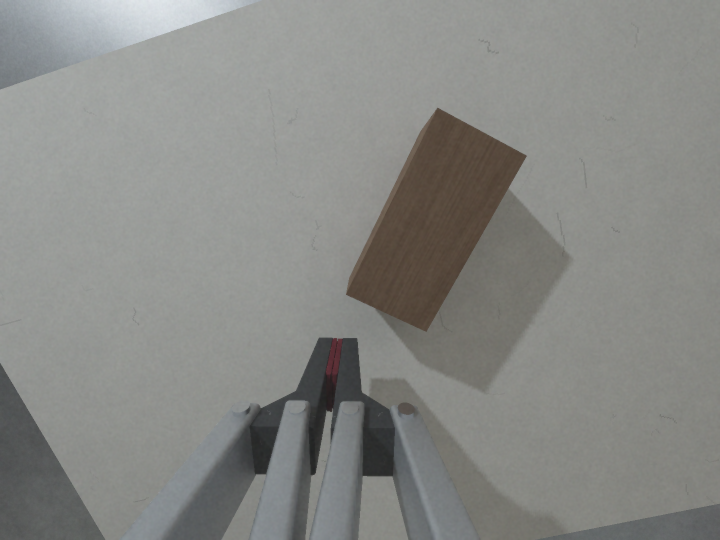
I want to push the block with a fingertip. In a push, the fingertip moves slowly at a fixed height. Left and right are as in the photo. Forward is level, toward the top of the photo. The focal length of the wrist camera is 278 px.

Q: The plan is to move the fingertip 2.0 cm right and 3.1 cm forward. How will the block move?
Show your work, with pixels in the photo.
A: The push goes from (338, 354) to (386, 284).
In the photo, it goes mostly up.
The center of mass is at (423, 226).
The push's line passes through the center of mass.
Pushing up, through the center of mass, slides it with almost no turn.
Answer: It slides along with almost no turn.

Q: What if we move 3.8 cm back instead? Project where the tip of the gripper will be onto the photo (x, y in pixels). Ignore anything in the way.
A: (339, 429)
